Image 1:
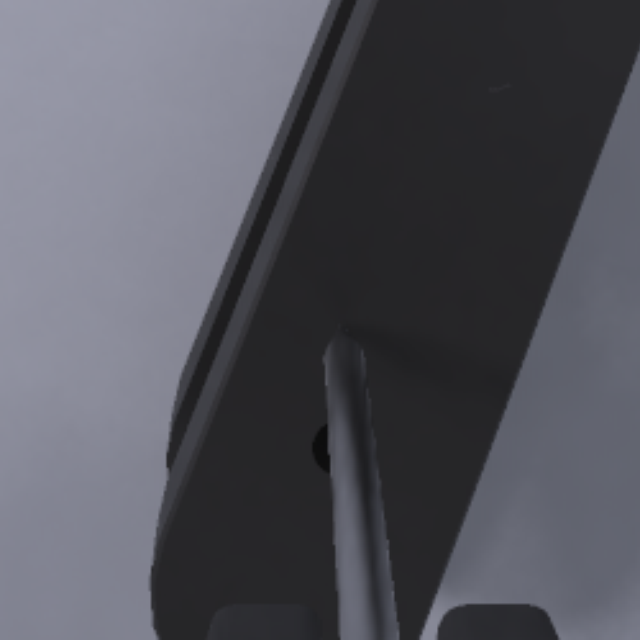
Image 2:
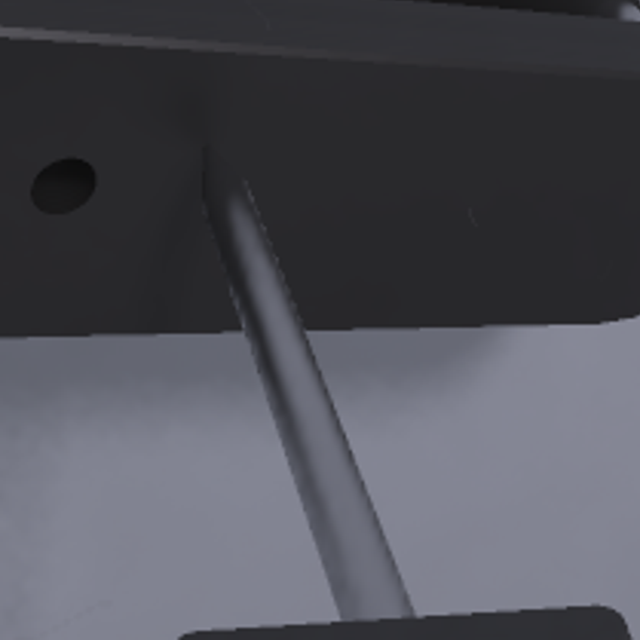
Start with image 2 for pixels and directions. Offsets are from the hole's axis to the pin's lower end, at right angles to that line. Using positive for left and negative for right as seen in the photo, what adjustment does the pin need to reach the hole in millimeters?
+9.0 mm
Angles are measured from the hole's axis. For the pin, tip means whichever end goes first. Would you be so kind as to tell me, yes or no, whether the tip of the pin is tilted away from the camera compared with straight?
Yes
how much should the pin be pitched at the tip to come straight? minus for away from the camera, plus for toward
+2°
